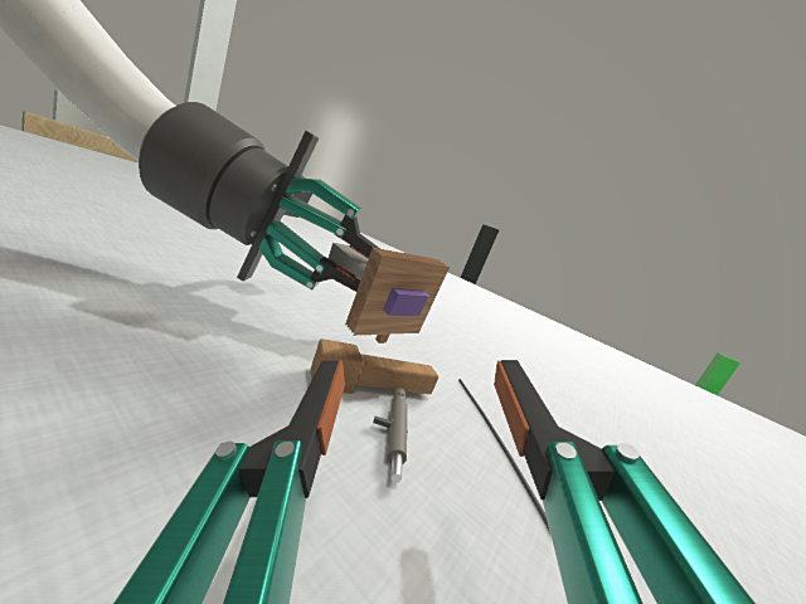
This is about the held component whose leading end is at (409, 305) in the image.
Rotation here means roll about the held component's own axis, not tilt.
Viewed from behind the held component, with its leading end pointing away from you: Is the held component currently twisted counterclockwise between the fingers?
no
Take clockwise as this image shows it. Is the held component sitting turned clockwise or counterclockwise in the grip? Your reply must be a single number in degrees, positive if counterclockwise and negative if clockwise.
10
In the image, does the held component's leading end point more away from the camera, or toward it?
toward
